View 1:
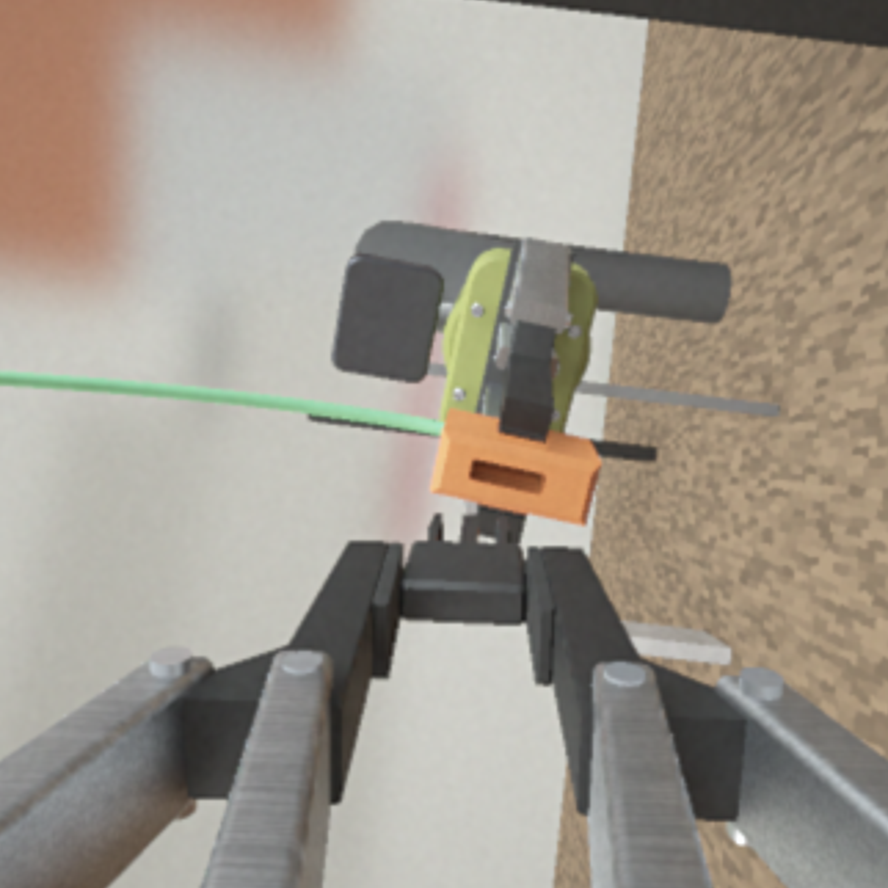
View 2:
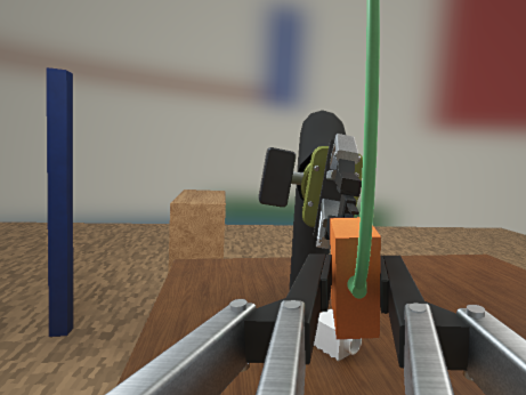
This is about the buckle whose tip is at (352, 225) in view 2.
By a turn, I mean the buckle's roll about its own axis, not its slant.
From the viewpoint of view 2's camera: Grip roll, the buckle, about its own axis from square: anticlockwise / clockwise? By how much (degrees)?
Clockwise, 0.1°

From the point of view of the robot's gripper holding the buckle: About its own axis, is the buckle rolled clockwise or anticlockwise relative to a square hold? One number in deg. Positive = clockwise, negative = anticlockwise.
-0.1
